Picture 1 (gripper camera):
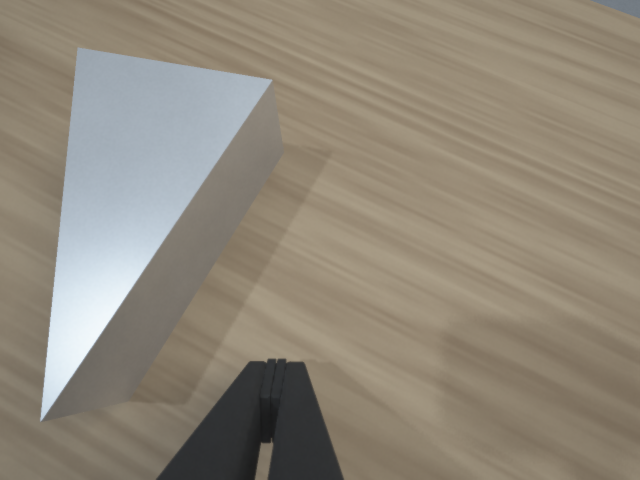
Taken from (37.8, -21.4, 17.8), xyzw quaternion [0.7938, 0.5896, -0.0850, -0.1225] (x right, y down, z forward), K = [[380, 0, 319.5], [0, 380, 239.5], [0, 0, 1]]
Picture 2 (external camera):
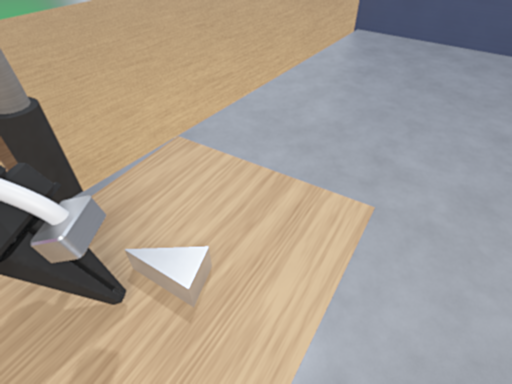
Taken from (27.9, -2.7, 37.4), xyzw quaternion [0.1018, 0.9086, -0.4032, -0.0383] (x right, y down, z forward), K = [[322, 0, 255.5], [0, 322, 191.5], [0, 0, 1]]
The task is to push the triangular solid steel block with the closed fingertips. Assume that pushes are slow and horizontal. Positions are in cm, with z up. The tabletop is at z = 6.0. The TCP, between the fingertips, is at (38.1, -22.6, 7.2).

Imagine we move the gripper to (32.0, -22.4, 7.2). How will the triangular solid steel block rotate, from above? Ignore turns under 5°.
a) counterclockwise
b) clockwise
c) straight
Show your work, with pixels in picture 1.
The push goes from (277, 379) to (230, 175).
In picture 1, it goes mostly up.
The center of mass is at (166, 192). Projected to the push's height, it's at (173, 200).
The push's line passes right of the center of mass.
Pushing up, right of the center of mass, turns it counterclockwise.
Answer: a

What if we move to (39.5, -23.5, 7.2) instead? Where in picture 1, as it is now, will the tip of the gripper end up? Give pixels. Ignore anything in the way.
(254, 452)
